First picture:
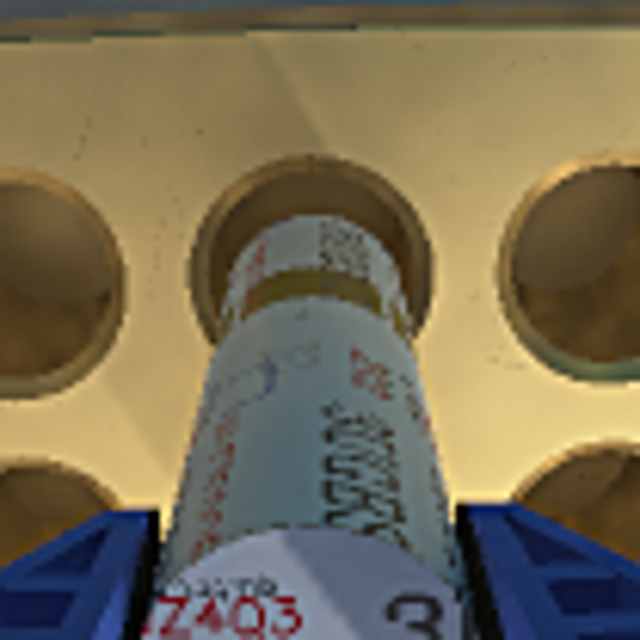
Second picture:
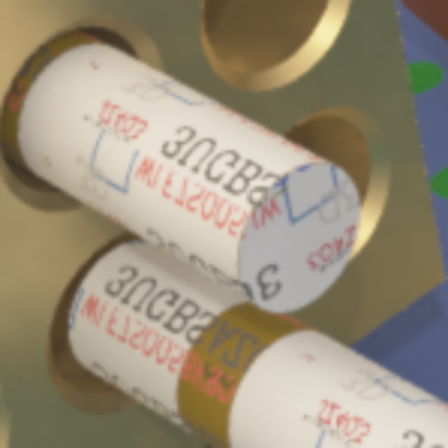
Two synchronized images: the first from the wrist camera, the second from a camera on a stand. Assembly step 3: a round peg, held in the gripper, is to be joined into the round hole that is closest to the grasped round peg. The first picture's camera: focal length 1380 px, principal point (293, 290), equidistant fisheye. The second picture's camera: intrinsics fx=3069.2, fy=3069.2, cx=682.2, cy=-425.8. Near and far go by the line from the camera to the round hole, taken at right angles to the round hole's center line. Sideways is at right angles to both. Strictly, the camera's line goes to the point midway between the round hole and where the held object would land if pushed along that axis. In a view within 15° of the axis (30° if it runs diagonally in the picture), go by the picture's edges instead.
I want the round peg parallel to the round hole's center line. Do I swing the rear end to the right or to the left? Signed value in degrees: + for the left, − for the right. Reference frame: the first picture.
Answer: -1
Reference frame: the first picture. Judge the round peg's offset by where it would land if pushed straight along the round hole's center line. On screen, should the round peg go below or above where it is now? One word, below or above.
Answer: above
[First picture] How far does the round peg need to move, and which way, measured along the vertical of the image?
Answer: 2.5 mm toward the top
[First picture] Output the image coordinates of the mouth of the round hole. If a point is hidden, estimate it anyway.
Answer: (311, 277)
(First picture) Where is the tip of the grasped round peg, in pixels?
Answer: (314, 300)
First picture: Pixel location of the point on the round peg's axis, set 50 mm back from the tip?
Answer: (312, 476)
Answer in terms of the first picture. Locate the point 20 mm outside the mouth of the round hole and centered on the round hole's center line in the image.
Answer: (314, 328)
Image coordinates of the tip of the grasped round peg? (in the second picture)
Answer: (126, 306)
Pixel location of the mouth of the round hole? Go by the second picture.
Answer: (130, 319)
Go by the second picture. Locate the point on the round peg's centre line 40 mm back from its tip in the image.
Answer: (318, 420)
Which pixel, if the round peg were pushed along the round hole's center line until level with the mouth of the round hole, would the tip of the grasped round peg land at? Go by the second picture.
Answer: (125, 305)
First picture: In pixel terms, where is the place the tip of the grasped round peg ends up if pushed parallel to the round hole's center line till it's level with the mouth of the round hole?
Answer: (314, 299)
